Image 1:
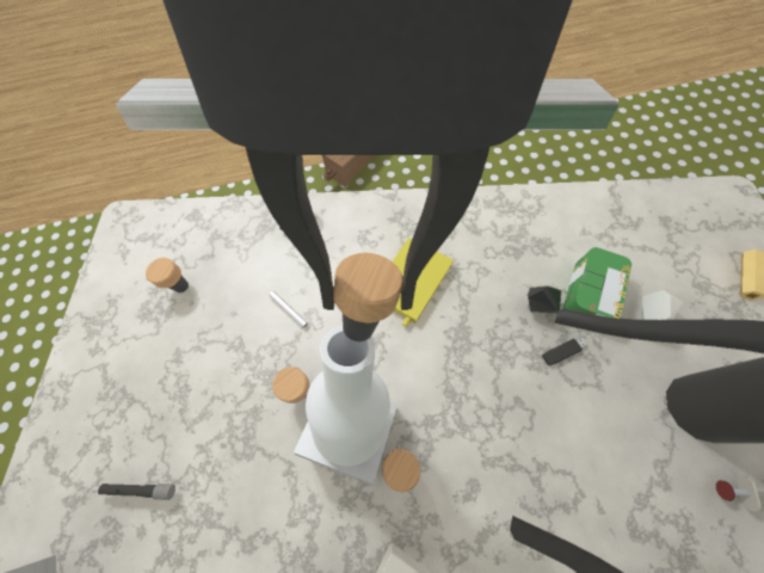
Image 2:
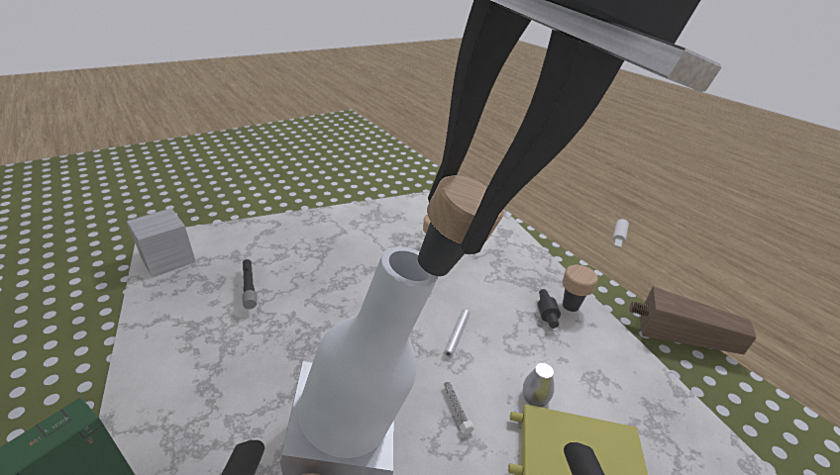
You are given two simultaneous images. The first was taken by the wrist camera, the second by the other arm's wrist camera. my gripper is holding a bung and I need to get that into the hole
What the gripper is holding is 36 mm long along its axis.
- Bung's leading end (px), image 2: (433, 263)
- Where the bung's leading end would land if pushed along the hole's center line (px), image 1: (358, 334)
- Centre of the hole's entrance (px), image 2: (410, 265)
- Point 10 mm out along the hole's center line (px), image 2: (418, 247)
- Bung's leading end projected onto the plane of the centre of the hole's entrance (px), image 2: (428, 272)
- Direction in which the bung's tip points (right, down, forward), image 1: [-0.14, 0.63, 0.77]

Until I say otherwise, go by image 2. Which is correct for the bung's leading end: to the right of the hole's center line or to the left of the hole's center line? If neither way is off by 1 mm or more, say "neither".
Right

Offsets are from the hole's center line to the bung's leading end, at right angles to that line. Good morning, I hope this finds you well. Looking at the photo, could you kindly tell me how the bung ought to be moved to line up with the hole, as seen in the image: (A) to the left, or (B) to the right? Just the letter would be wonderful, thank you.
A
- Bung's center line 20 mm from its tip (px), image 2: (454, 228)
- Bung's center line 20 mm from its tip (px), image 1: (364, 301)

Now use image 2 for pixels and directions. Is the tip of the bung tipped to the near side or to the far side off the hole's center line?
Far side

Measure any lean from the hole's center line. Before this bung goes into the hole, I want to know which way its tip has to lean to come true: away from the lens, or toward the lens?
Toward the lens

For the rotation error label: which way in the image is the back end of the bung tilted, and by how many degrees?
Right, 3.6°

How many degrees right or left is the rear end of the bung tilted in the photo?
3.6° right.
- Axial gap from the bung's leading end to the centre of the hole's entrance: 5.4 mm
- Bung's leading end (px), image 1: (358, 328)
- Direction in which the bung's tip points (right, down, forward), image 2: [-0.38, 0.71, 0.60]
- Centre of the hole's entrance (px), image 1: (347, 347)
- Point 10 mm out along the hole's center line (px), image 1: (347, 335)

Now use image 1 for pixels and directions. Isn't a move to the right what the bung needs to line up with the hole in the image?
No
